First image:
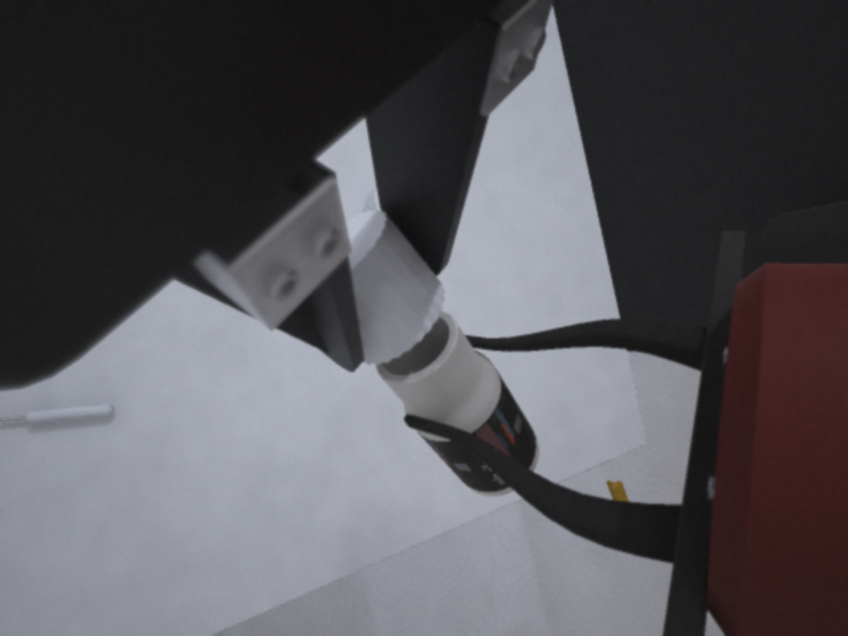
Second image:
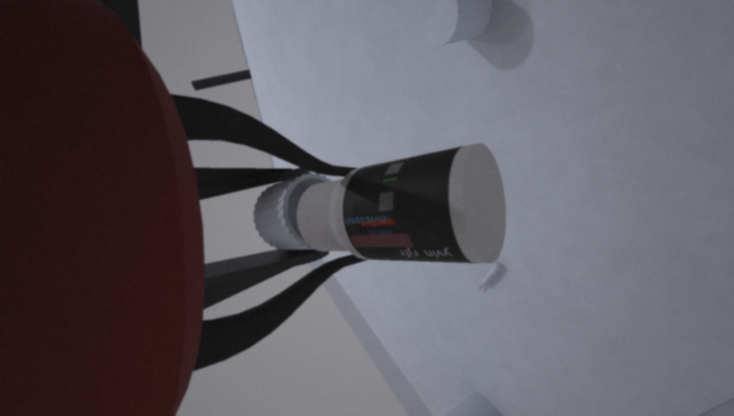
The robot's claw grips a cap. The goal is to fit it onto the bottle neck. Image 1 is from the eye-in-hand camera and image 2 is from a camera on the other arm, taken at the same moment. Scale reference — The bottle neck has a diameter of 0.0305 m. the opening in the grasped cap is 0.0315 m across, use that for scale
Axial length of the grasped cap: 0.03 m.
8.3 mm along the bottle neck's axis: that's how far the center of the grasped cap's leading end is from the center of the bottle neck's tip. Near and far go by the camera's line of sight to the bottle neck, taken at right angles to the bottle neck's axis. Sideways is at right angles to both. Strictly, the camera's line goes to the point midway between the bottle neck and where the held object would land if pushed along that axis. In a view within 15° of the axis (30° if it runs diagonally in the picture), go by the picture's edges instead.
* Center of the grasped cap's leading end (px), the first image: [397, 318]
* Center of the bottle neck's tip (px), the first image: [414, 343]
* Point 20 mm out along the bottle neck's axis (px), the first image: [383, 302]
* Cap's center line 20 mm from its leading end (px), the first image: [358, 276]
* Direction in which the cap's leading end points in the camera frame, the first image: [0.56, 0.65, 0.51]
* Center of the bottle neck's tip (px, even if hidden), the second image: [323, 217]
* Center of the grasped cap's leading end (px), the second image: [317, 210]
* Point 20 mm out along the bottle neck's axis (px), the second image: [295, 219]
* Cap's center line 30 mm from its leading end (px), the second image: [285, 216]
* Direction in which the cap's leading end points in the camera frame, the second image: [0.68, -0.11, -0.72]
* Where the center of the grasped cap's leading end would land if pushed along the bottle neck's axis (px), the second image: [329, 209]
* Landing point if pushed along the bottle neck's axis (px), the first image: [409, 335]
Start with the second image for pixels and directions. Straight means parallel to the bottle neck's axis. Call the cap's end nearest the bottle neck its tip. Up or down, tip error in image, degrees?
Up 2°
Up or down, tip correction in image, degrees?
Down 2°
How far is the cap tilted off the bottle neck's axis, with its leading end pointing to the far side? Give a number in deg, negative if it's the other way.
-7
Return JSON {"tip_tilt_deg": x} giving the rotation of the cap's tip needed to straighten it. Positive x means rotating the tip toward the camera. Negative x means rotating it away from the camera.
{"tip_tilt_deg": -7}
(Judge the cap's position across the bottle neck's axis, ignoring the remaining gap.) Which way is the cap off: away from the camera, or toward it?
away
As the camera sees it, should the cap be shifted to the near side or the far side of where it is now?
the near side
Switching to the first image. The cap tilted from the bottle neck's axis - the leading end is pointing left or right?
Right
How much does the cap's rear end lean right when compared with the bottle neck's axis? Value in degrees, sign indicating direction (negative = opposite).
-6
